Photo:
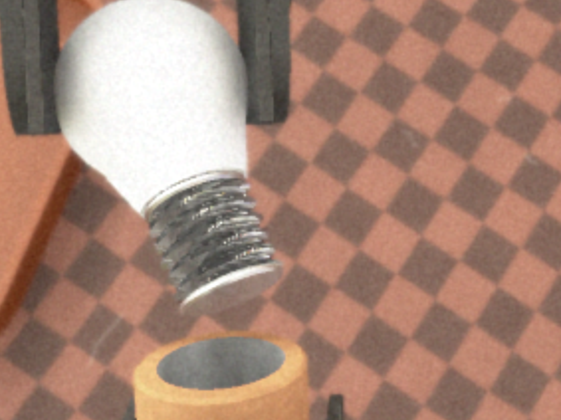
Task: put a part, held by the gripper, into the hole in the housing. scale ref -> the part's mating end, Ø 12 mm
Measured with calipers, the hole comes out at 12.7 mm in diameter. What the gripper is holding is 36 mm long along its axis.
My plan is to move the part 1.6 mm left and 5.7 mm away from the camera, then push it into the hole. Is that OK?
No. That move goes the wrong way. Tilt the part's back end 18° right and 33° towards the camera, pivoting on its leading end. Move the part 1.6 mm left and 5.7 mm towards the camera. Then push it straight in.
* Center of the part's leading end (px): [234, 294]
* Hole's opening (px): [221, 361]
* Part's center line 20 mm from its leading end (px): [169, 132]
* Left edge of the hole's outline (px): [156, 368]
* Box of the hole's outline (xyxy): [156, 337, 285, 389]
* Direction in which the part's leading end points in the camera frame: [0.42, 0.85, -0.31]
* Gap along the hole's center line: 4.9 mm
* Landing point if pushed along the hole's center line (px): [236, 338]
